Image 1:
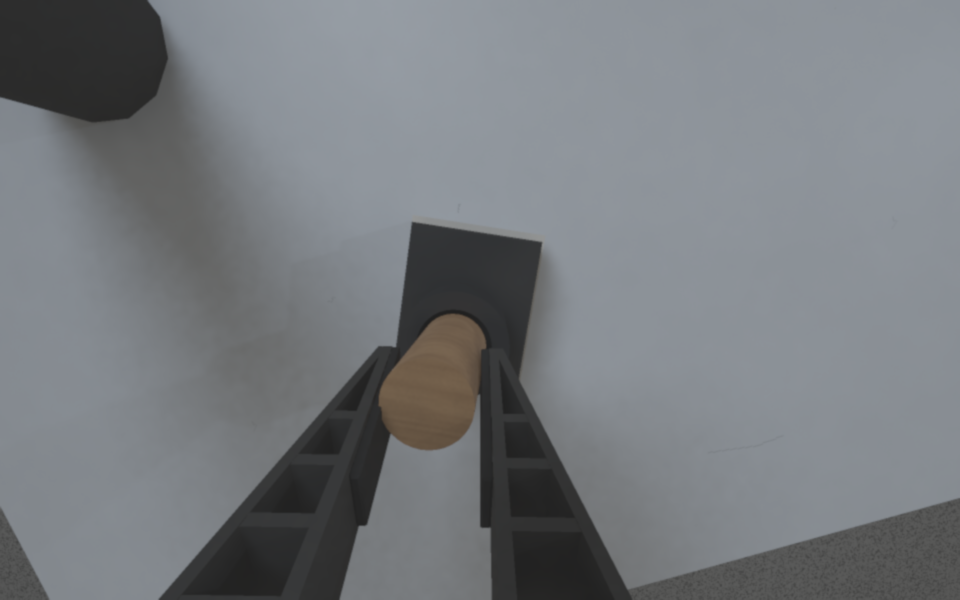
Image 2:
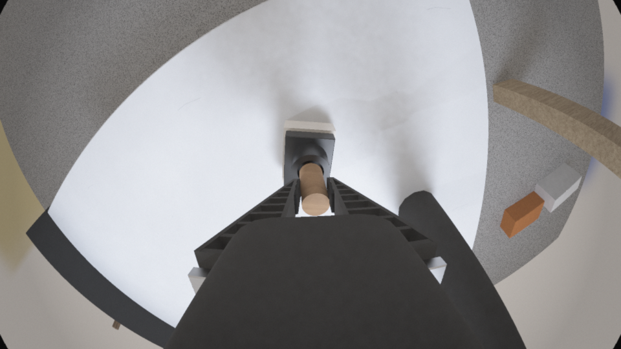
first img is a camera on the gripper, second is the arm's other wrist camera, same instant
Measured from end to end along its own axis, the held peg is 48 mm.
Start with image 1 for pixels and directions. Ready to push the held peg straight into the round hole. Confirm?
No. Tilt the held peg's back end 2° right, pivoting on its tip. Then slide it straight in.
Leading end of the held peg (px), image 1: (453, 345)
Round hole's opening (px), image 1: (453, 346)
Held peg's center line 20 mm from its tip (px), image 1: (444, 364)
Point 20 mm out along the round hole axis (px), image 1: (448, 365)
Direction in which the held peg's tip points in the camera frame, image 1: [0.06, -0.17, 0.98]
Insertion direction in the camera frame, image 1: [0.02, -0.15, 0.99]
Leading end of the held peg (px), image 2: (310, 173)
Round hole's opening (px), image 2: (310, 172)
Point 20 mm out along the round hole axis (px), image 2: (311, 184)
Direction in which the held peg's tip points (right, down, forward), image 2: [-0.08, -0.49, 0.87]
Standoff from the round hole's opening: 1 mm
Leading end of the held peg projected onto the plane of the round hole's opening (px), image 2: (310, 173)
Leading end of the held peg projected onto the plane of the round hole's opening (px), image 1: (453, 345)
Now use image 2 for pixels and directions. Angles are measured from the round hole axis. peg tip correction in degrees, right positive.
3
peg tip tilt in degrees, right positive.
-3
